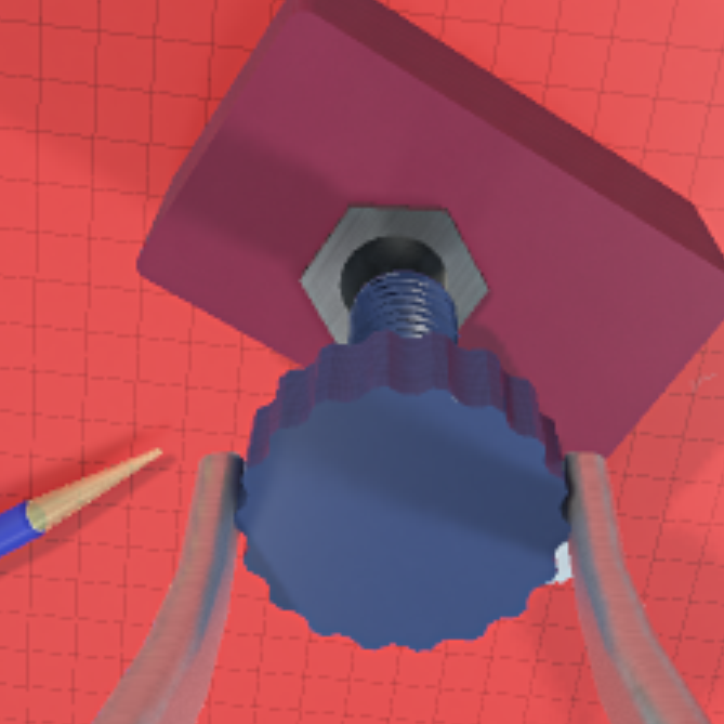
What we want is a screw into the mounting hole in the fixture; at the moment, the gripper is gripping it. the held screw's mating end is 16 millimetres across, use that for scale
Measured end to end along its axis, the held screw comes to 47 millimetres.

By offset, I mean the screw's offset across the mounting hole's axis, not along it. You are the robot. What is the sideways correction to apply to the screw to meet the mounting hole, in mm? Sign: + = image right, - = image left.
-1 mm
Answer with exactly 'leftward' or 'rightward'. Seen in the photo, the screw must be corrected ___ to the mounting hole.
leftward
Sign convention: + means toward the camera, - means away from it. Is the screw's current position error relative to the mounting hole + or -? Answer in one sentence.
The error is +.
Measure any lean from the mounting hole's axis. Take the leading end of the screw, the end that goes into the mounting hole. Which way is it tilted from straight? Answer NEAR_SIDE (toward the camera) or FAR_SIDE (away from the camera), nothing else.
NEAR_SIDE
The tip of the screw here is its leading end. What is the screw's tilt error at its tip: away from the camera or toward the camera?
The tip is off by 3° toward the camera.
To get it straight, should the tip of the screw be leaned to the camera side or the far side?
Lean it 3° to the far side.
